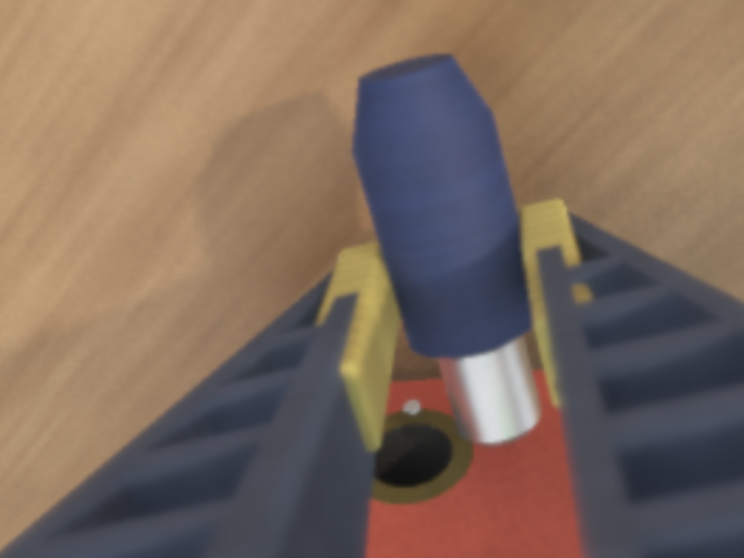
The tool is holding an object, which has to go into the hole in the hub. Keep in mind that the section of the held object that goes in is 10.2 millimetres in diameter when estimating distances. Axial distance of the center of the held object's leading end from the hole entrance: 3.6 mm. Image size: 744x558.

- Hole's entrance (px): (409, 454)
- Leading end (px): (502, 430)
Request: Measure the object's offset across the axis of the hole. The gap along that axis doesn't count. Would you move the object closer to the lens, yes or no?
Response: No
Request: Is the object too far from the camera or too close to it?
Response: Too close to the camera, by 2.2 mm.
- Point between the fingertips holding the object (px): (459, 257)
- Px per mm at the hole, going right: 8.2
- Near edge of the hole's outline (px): (414, 487)
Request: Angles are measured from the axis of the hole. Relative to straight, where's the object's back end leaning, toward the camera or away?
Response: It's leaning away from the camera.
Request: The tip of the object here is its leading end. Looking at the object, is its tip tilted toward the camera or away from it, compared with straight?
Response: toward
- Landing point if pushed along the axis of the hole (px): (505, 450)
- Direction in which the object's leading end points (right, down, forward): [0.23, 0.90, 0.37]
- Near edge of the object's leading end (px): (505, 444)
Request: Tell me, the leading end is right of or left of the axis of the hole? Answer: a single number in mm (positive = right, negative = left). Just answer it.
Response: 11.6
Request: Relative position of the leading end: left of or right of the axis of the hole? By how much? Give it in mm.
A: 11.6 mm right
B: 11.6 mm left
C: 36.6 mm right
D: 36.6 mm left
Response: A
